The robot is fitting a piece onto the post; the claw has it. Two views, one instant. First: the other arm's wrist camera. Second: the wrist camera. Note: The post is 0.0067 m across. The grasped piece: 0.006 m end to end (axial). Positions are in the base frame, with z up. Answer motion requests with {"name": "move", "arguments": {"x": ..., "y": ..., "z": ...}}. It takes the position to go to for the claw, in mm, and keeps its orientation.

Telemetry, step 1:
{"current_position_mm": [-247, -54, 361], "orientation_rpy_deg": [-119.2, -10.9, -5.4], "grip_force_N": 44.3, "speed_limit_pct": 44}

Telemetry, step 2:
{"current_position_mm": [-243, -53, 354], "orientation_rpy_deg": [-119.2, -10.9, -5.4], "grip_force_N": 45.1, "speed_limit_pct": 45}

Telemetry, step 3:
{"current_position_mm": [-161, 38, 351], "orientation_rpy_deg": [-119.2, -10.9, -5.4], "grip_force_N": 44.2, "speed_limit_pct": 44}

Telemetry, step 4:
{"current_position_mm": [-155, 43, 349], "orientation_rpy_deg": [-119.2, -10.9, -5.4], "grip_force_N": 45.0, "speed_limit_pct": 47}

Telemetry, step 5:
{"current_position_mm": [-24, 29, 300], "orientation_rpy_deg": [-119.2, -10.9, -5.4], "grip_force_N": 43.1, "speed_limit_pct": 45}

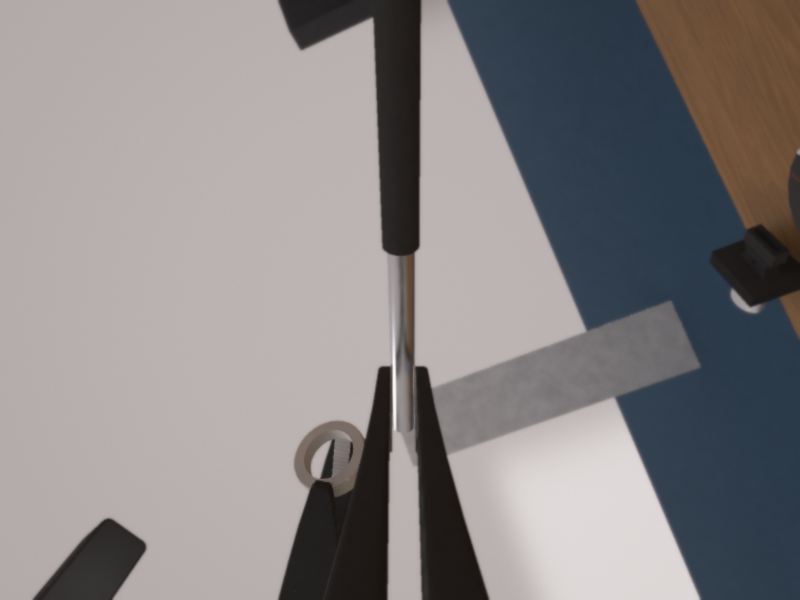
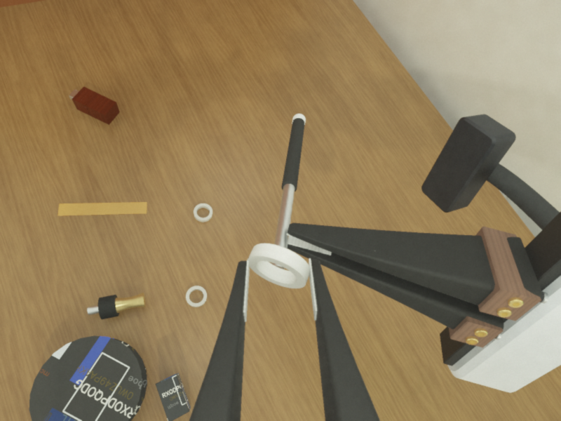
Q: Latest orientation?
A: [-119.2, -10.9, -5.4]

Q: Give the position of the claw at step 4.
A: [-155, 43, 349]

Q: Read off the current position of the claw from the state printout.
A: [-24, 29, 300]

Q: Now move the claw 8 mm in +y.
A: {"name": "move", "arguments": {"x": -24, "y": 37, "z": 300}}
